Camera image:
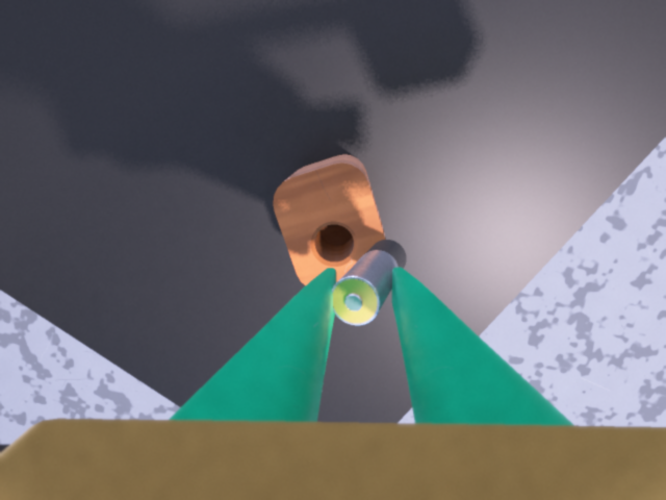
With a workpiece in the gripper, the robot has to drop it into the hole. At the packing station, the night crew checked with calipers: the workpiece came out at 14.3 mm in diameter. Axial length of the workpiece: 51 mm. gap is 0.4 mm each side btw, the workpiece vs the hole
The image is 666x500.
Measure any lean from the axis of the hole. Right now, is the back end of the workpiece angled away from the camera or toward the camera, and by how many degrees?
Toward the camera, 2 degrees
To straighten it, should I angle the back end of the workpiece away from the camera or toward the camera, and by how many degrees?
Away from the camera, 2 degrees
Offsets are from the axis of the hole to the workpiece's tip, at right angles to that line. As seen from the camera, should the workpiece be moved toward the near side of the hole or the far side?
near
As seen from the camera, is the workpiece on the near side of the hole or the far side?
far
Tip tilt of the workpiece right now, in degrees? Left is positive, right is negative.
-14°
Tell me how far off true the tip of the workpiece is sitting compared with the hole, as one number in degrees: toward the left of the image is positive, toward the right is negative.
-14°
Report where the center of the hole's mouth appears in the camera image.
(334,244)
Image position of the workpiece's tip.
(387,257)
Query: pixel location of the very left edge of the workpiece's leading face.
(369,257)
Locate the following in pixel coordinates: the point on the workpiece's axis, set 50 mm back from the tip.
(354,301)
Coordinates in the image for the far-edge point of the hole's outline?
(334,263)
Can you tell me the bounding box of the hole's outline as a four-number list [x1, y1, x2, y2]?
[314, 225, 353, 263]
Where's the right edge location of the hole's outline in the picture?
(353,243)
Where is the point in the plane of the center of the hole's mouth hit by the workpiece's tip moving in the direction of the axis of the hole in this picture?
(387,255)
